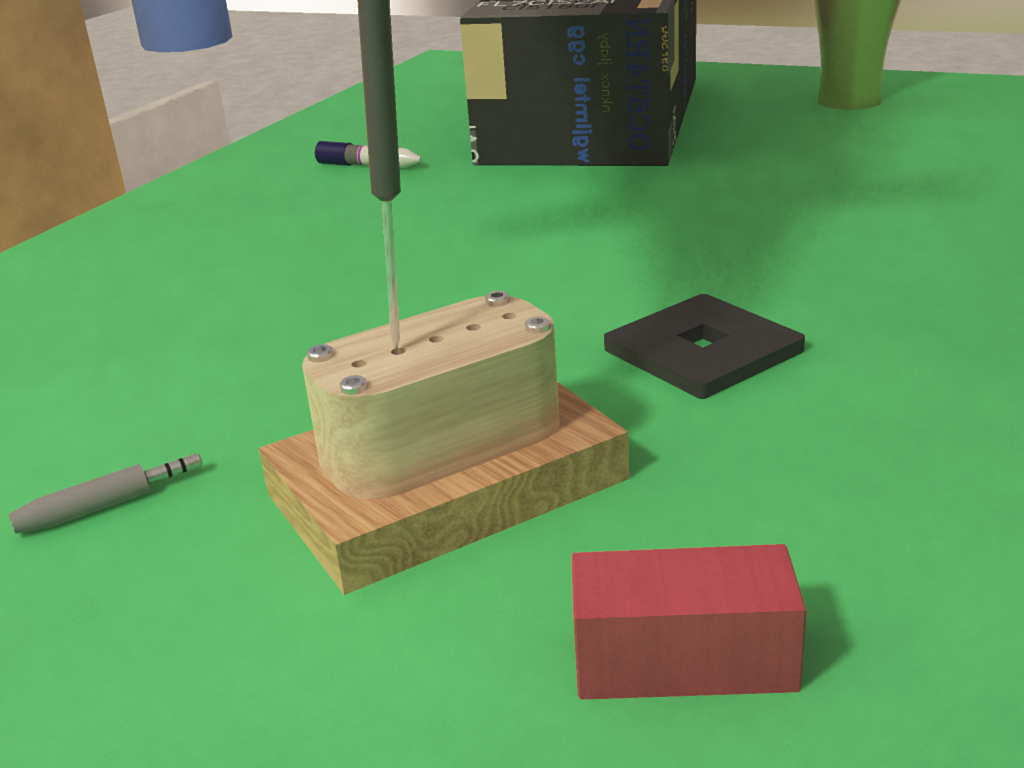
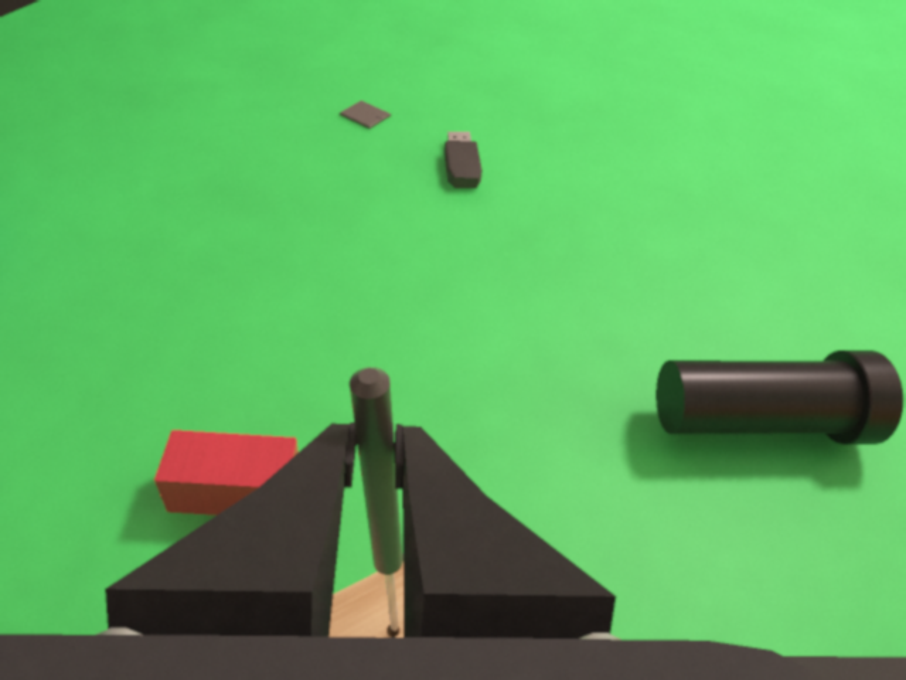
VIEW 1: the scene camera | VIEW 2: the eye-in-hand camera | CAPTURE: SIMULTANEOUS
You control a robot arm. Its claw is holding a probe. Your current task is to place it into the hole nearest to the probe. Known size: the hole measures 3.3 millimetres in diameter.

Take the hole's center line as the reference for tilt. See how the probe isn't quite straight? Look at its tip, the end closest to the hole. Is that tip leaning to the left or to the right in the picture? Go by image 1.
Left
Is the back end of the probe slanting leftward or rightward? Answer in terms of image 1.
It slants rightward.
